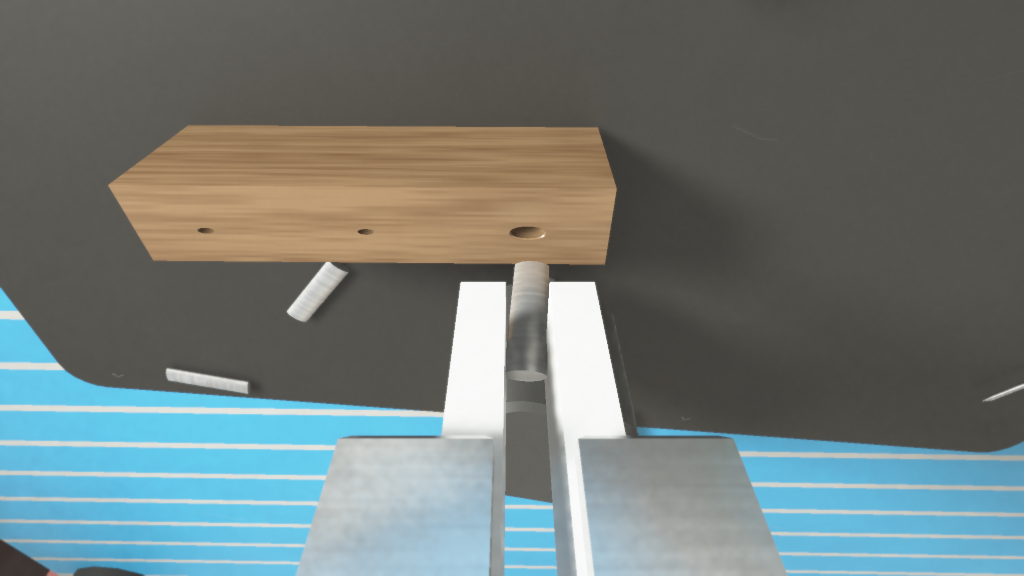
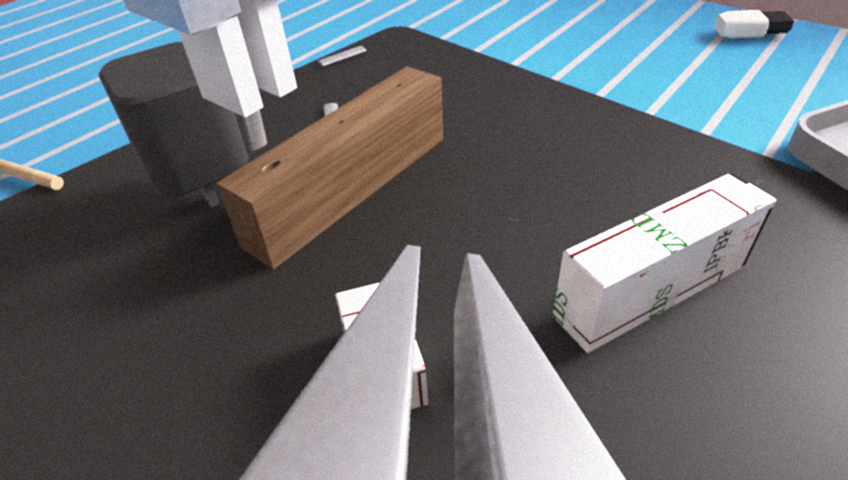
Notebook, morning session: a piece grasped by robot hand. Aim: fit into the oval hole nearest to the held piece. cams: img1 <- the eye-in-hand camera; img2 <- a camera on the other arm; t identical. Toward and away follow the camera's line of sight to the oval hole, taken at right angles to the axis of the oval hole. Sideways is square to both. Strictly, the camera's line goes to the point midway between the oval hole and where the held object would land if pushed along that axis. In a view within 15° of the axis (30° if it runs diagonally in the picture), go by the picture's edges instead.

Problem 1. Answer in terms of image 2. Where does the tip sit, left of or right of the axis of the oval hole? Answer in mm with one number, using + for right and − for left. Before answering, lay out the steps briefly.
Tip at (258, 146), oval hole at (271, 166)
Gap along the axis ≈ 8.4 mm
Pushed straight in, it lands at (263, 164)
Its miss has a component of 6.8 px left
Scale that way ≈ 2.64 px/mm
Offset = 6.8 / 2.64 = 2.6 mm
=> -2.6
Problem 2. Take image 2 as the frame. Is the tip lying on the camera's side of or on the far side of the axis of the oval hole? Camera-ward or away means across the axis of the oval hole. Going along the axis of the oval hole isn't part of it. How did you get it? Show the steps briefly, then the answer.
Image 2: tip at (258, 146), oval hole at (271, 166)
Image 1: tip at (531, 266), oval hole at (527, 233)
Let g be the gap along the axis, d the offset away from image 2's camera, and s the offset to the right in image 2
s ≈ -2.6 mm
In image 2 it looks 8.3 mm out along the axis: 0.83 g + 0.55 d = 8.3
In image 1 it looks 0.9 mm across the axis (right is positive): -0.55 d - 0.84 s = 0.9
Solving: g = 8.5 mm, d = 2.3 mm
=> Far side
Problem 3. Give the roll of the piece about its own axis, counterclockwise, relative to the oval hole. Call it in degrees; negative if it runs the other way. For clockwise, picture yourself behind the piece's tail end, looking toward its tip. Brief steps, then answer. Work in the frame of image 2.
Across its tip, its midline runs from (250, 150) to (266, 142)
Matched to the oval hole, that would run from (250, 150) to (266, 142)
So it's rolled about 0°
=> 0
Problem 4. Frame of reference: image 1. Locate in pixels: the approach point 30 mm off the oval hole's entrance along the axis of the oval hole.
(529, 322)
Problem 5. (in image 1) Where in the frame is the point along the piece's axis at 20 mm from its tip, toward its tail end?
(528, 329)
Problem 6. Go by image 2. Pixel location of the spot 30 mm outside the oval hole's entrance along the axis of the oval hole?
(251, 96)
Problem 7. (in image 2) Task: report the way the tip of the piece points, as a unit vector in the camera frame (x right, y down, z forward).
[0.02, 0.76, 0.65]
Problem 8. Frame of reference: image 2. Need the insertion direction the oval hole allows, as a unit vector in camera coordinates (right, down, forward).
[0.05, 0.73, 0.68]
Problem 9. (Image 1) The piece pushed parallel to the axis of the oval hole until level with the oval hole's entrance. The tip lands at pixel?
(531, 244)
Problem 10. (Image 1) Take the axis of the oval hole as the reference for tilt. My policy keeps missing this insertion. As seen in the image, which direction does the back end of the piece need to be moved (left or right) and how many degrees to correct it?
Right, 3 degrees
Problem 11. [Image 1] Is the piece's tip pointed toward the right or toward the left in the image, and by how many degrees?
Toward the right, 3°
